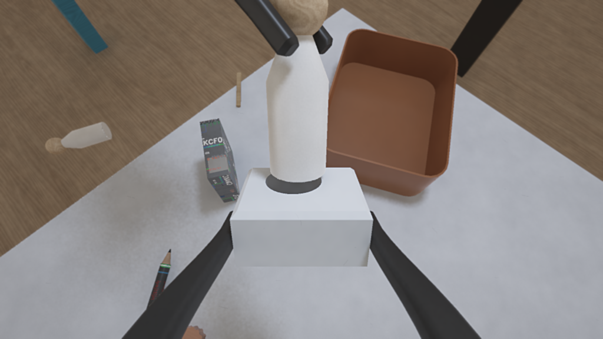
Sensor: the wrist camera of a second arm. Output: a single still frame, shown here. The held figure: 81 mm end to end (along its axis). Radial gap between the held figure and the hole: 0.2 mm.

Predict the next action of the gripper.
Move the held figure 2.1 mm left and 2.7 mm toward the camera. Then guide it straight in.
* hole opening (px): (293, 180)
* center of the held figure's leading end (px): (297, 170)
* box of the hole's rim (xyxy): [265, 168, 321, 194]
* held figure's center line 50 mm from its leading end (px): (297, 60)
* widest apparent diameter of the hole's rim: 56 px
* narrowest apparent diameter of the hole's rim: 25 px
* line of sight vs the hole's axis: 63°
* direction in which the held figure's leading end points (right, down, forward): [0.00, 0.91, 0.42]
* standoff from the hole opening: 4.1 mm
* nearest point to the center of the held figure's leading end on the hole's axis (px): (293, 172)
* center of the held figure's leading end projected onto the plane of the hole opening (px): (297, 177)
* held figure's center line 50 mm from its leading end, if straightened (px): (297, 60)
